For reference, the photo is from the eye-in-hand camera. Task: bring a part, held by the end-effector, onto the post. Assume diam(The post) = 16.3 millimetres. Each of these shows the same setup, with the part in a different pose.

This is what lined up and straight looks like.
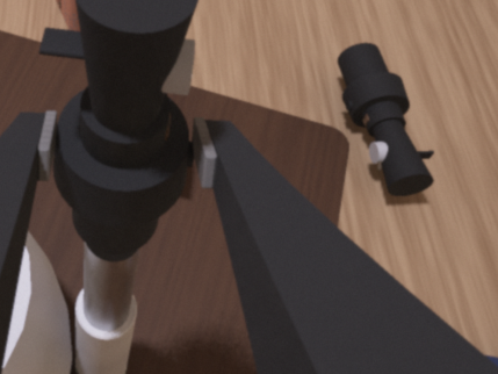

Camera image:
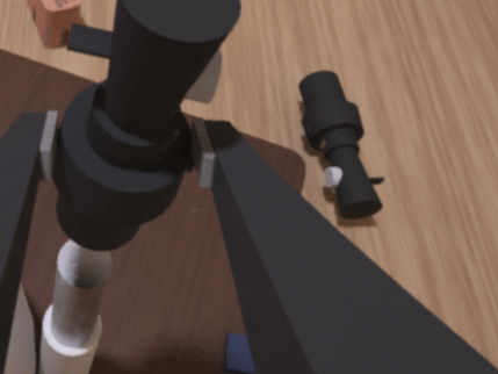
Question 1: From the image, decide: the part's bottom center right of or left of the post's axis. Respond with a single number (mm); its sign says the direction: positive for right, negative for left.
1
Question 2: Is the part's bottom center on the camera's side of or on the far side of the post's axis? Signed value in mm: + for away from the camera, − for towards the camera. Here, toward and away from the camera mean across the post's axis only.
3
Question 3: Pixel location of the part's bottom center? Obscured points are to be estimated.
(98, 210)
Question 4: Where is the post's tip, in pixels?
(85, 261)

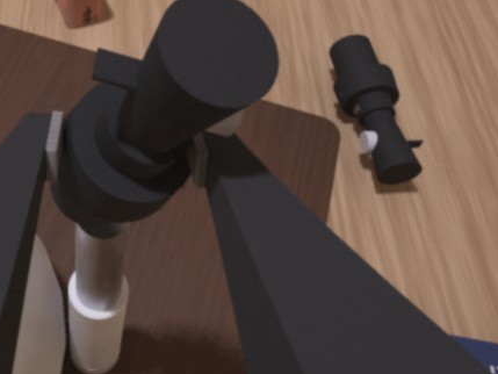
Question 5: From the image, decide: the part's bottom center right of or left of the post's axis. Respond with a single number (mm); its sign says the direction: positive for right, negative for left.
-4
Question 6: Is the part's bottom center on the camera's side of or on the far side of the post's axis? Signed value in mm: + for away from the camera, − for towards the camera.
1
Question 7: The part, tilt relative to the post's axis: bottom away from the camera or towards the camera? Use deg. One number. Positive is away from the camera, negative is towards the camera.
13
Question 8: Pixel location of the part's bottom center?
(91, 184)
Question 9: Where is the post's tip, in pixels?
(103, 213)

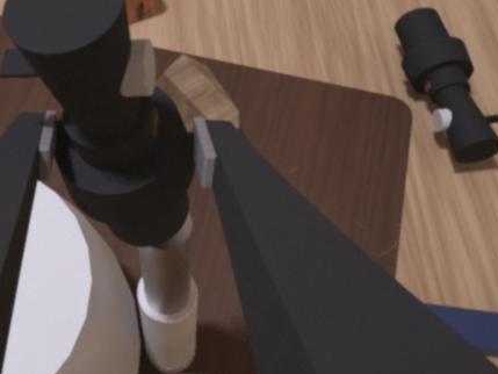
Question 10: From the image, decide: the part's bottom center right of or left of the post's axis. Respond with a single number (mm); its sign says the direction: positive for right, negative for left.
-4
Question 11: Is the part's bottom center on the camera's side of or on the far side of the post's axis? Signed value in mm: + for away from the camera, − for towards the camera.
-3
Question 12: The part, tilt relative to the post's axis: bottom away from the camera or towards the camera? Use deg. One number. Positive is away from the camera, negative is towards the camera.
1
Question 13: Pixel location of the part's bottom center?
(146, 206)
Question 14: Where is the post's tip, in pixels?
(163, 222)

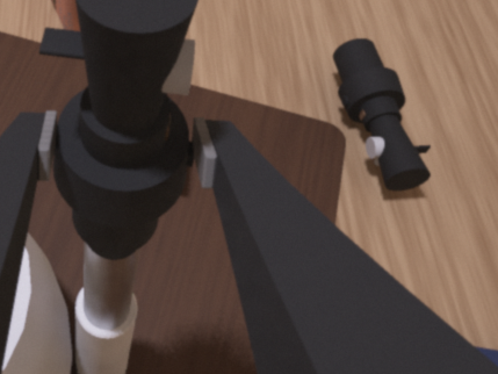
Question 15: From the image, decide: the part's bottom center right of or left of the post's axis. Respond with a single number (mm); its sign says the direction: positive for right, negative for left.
0
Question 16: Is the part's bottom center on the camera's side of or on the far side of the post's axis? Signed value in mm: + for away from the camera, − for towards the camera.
0
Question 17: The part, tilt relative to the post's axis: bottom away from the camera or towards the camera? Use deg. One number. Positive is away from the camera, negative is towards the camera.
0
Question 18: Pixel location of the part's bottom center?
(115, 213)
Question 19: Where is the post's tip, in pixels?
(113, 232)

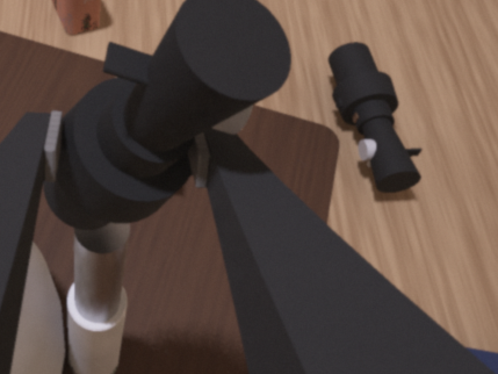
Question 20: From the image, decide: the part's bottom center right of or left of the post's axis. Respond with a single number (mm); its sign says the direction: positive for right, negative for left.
-5
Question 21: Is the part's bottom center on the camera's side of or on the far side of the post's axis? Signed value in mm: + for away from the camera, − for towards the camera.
2
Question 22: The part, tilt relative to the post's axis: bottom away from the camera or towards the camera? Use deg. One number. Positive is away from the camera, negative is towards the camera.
11
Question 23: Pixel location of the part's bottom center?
(84, 187)
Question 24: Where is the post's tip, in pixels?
(101, 227)

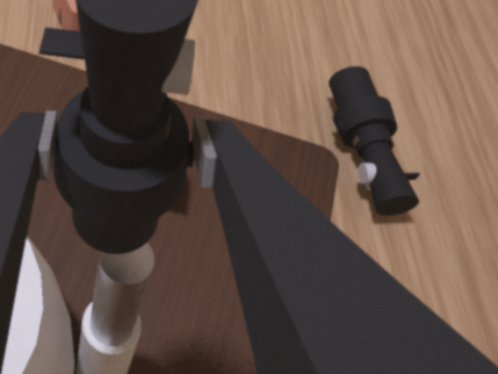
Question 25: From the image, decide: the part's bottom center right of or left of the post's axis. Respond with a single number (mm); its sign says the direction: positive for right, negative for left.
-6
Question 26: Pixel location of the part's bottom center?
(115, 213)
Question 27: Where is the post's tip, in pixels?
(126, 257)

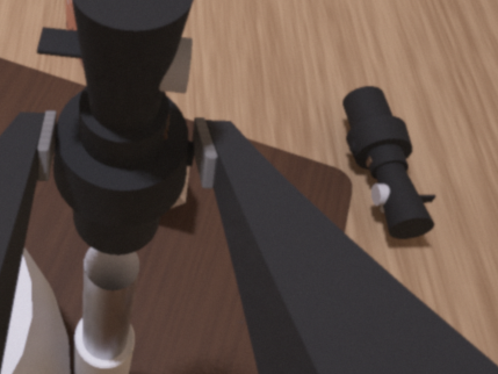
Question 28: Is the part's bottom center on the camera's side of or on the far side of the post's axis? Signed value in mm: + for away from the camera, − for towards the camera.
2
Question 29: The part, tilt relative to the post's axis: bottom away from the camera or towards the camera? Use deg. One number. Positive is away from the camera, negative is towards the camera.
2
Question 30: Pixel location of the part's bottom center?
(116, 214)
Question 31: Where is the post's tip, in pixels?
(111, 264)
